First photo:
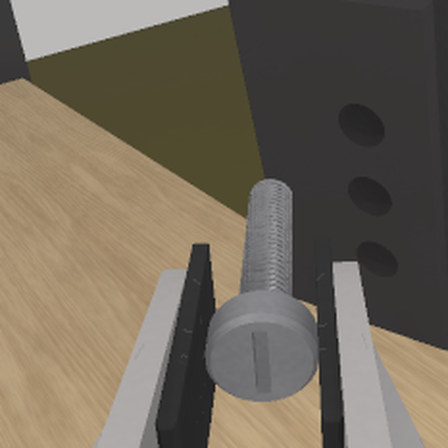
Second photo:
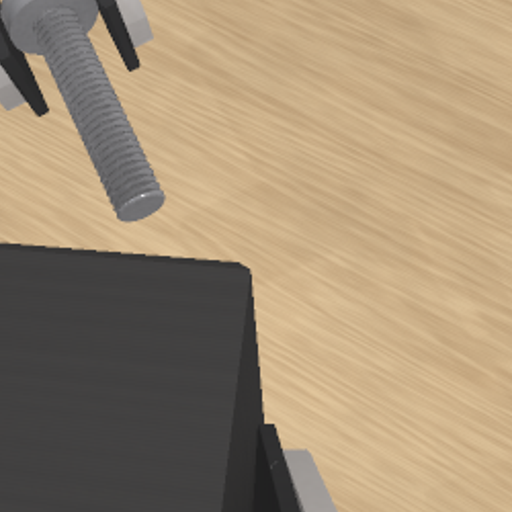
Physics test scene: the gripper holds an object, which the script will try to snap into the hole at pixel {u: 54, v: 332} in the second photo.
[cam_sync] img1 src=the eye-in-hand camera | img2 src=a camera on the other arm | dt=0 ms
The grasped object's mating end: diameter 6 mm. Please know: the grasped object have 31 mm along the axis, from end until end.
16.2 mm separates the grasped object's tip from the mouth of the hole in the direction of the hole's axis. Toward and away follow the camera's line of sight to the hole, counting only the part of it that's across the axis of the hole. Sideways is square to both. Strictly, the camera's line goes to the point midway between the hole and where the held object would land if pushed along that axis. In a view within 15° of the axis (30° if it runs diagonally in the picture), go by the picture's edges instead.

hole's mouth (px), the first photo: (361, 125)
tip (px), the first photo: (270, 196)
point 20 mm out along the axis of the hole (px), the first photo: (291, 211)
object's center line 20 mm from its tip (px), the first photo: (265, 291)
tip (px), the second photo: (142, 208)
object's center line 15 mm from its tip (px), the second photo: (91, 101)
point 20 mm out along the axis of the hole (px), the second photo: (92, 165)
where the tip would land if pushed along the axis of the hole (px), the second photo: (116, 346)
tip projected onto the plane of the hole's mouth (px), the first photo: (327, 131)
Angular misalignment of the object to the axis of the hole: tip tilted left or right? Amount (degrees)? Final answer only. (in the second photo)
33° right
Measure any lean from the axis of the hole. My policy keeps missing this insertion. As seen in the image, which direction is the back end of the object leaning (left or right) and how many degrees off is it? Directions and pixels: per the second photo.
Left, 33 degrees
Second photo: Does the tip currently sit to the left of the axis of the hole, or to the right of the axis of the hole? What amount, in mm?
6.4 mm right
